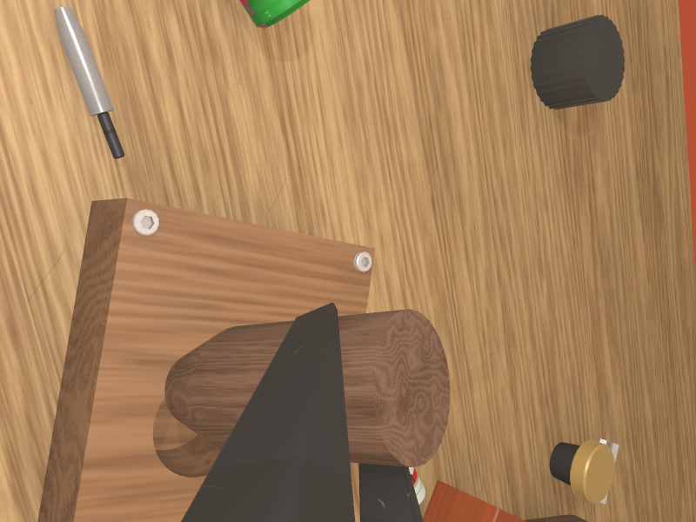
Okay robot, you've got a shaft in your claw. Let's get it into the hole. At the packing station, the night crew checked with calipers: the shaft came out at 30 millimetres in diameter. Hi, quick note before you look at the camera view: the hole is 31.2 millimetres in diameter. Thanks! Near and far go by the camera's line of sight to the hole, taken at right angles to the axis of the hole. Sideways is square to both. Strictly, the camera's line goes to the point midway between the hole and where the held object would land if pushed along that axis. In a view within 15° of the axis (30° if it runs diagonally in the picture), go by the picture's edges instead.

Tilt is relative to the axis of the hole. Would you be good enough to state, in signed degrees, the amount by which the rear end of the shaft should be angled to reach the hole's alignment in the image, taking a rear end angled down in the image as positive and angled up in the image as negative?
+17.7°
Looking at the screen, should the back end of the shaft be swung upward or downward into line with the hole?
downward
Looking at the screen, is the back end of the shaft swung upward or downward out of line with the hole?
upward
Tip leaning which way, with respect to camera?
Toward the camera.
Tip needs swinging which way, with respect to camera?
Away from the camera.
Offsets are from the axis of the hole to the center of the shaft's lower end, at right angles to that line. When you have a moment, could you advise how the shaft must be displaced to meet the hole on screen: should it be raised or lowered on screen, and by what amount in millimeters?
Lowered, 6.2 mm
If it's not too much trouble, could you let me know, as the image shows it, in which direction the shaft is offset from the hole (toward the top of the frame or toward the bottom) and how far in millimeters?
Toward the top of the frame, 6.2 mm
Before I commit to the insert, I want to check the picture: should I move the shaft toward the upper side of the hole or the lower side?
Move it toward the lower side in the picture.
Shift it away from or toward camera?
Away
